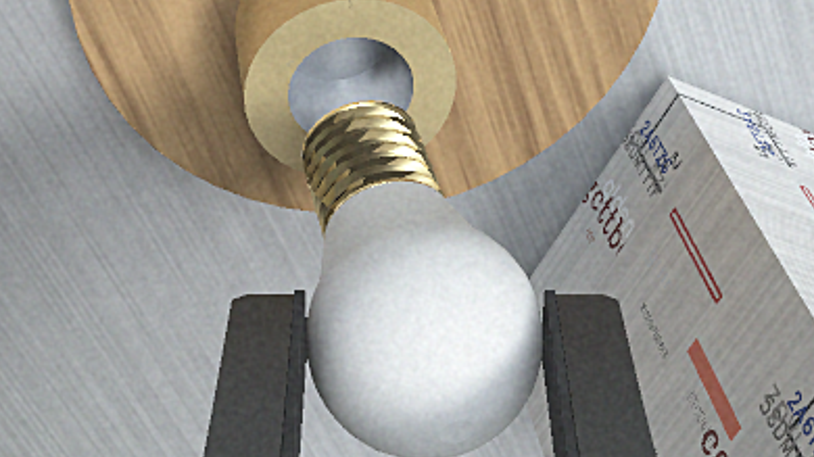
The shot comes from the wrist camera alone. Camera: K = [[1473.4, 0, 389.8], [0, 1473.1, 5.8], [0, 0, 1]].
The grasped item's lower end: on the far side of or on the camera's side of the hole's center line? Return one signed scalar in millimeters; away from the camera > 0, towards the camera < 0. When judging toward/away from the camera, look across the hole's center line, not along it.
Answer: 4

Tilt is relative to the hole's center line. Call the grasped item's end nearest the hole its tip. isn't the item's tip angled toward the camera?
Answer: yes

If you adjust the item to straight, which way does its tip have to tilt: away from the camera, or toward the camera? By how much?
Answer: Away from the camera, 8 degrees

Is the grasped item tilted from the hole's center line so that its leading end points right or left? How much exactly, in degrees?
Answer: left, 3 degrees

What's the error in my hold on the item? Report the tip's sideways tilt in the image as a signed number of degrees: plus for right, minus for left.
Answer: -3°

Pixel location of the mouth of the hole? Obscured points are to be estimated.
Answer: [351, 91]

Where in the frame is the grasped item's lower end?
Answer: [358, 143]

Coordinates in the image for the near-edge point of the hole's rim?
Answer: [338, 39]

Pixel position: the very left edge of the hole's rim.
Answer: [289, 107]

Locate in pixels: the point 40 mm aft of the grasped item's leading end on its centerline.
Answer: [454, 425]

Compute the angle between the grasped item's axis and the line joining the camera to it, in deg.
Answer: 44 degrees

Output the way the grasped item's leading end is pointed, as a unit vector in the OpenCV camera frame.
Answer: [-0.24, -0.59, 0.77]

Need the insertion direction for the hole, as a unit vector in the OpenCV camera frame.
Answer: [-0.16, -0.49, 0.85]

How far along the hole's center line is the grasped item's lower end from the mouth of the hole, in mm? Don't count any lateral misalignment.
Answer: 5 mm

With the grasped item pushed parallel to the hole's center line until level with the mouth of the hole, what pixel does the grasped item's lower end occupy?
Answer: [353, 121]

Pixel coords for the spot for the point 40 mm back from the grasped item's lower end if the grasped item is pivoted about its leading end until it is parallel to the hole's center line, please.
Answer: [421, 394]
